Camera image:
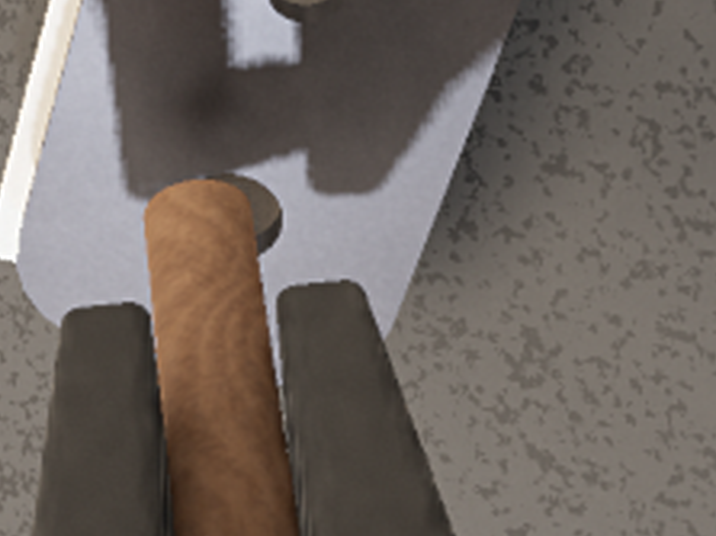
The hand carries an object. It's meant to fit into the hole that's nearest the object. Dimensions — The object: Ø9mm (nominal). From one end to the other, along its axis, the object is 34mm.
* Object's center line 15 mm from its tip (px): (216,370)
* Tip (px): (197,213)
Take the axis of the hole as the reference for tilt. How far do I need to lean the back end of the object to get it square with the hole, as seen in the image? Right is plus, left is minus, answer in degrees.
-8°
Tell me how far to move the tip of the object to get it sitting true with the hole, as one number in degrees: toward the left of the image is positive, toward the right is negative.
-8°
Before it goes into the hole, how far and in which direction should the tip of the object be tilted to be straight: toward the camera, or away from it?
18° away from the camera
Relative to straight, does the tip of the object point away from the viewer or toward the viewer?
toward
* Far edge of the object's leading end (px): (194,245)
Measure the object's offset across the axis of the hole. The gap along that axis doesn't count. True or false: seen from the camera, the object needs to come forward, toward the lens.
False
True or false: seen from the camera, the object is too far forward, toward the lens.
True
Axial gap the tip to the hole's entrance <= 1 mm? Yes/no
No
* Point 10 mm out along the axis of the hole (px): (227,288)
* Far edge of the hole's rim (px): (227,263)
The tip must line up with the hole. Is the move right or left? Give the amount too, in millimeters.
3 mm right
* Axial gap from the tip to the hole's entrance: 8 mm
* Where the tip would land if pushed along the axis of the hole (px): (199,161)
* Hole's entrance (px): (229,219)
